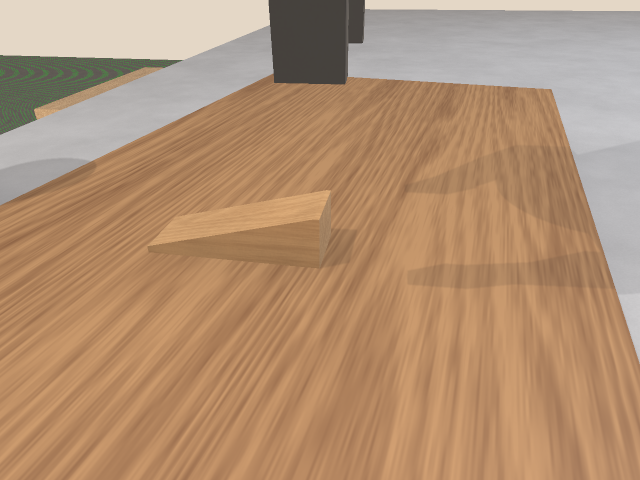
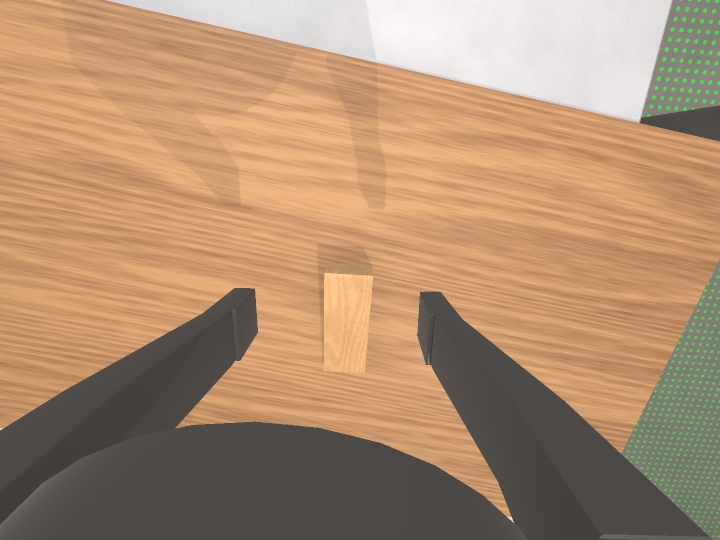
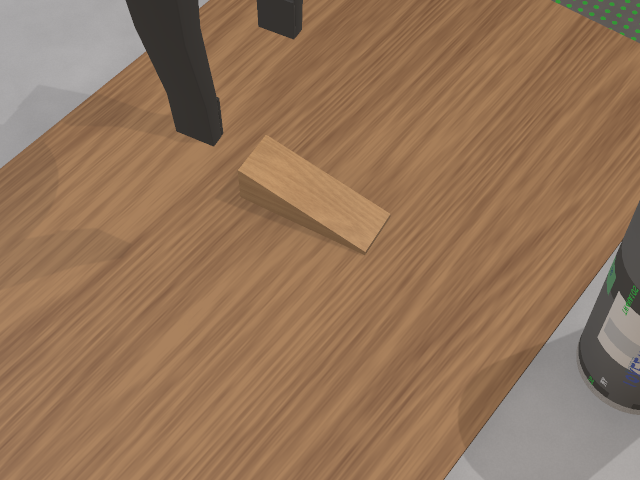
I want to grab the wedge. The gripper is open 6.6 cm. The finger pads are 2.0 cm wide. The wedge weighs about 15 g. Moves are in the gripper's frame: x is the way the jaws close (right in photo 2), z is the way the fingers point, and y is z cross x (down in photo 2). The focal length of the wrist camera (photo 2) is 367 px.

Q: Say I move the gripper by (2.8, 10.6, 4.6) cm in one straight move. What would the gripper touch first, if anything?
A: Nothing

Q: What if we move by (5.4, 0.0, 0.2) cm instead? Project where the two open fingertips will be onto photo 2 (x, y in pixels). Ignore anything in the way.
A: (389, 311) and (549, 314)

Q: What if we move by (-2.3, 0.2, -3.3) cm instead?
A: (157, 354) and (361, 358)

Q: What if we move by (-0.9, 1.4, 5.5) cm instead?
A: (271, 295) and (388, 297)

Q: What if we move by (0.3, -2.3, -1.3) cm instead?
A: (249, 265) and (434, 268)
